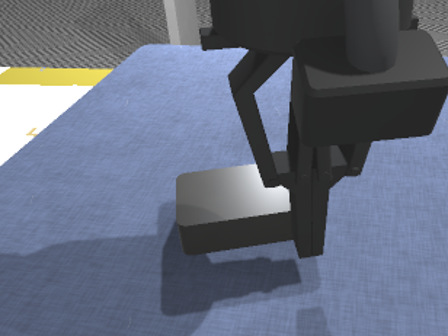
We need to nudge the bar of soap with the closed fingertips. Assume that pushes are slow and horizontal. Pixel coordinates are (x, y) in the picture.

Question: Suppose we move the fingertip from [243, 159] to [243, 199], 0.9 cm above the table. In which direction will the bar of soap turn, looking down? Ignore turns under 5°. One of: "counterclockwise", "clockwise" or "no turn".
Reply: no turn
